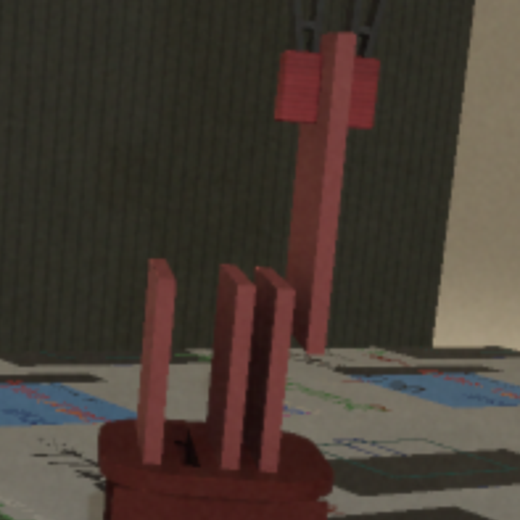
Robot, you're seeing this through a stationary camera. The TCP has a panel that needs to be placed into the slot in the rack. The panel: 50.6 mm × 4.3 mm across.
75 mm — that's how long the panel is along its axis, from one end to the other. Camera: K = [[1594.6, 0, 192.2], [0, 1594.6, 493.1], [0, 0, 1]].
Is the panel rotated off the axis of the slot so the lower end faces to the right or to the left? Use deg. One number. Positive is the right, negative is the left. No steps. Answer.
0

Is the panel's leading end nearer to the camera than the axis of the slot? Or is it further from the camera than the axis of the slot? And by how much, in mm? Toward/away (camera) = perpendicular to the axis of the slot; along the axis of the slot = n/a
Unclear from this view: probably between 8.0 mm nearer and 6.0 mm further. I'd look again from closer, or from another side.

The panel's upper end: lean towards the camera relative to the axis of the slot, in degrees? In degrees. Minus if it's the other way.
1

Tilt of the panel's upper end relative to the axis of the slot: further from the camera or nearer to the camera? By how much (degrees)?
1 degree nearer

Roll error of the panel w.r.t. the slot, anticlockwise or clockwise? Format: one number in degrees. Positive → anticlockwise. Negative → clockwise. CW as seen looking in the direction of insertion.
0

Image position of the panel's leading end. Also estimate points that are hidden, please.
(301, 337)

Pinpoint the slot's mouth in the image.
(184, 444)

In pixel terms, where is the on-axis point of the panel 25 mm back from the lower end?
(311, 239)

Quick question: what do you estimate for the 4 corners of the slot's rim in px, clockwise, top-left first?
(170, 424), (187, 425), (200, 467), (180, 465)

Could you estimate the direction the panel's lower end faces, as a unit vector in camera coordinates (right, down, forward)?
[-0.08, 0.96, 0.26]

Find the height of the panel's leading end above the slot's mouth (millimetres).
30.3

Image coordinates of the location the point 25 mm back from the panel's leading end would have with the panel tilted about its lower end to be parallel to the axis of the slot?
(311, 239)

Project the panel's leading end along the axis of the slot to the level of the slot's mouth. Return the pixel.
(289, 452)
